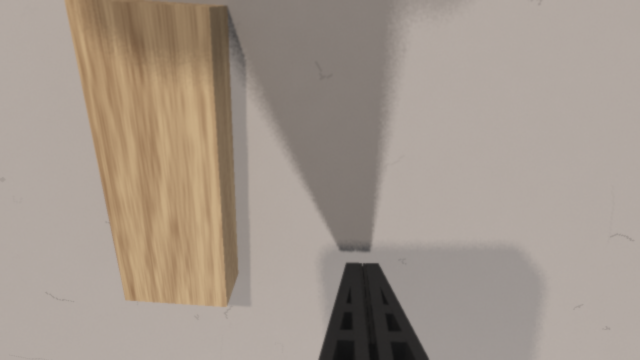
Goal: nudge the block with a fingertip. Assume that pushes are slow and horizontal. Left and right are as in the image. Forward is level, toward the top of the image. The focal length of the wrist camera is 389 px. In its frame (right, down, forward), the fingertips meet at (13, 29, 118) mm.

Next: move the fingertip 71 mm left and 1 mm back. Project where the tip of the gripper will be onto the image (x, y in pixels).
(132, 274)

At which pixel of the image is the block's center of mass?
(171, 167)

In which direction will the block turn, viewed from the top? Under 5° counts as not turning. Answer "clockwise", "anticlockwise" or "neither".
clockwise

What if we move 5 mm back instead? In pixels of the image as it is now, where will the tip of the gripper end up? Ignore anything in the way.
(360, 288)

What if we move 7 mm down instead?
(360, 262)

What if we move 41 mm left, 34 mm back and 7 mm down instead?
(240, 336)

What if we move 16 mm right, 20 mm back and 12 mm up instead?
(414, 357)
